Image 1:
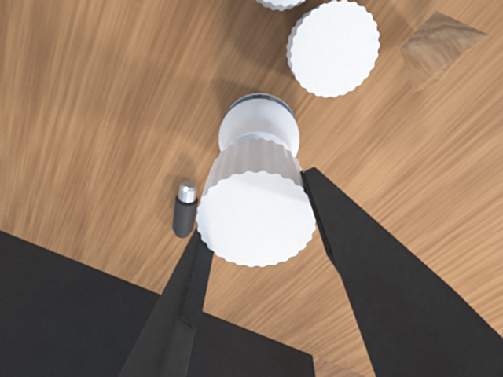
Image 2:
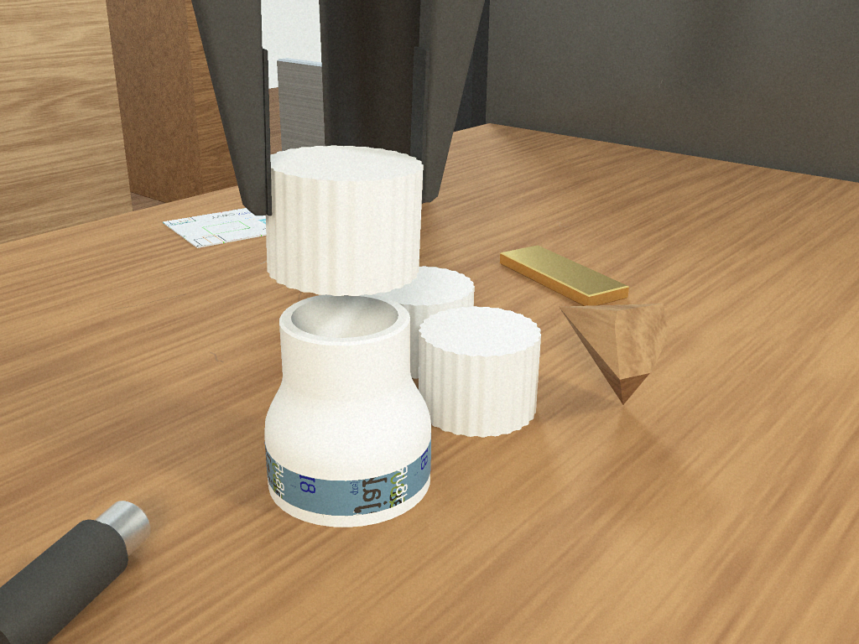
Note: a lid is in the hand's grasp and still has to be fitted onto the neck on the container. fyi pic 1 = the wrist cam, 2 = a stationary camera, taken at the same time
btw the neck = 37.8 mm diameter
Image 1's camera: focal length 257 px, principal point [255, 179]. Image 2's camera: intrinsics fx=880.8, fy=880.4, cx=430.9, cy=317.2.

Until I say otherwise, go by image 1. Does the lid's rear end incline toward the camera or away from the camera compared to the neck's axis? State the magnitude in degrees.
toward, 1 deg
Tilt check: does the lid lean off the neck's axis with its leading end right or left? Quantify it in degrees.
left, 2 deg
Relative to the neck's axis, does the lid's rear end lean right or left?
right
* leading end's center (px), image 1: [256, 181]
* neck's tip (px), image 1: [257, 167]
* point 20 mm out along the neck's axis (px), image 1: [255, 188]
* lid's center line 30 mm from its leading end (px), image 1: [256, 223]
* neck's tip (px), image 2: [345, 315]
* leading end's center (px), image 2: [343, 268]
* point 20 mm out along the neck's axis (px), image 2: [343, 250]
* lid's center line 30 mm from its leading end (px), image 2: [344, 164]
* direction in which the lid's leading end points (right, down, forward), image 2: [-0.05, 0.92, 0.38]
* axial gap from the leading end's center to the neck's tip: 14 mm
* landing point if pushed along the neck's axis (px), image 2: [345, 315]
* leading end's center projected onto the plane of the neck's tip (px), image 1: [257, 167]
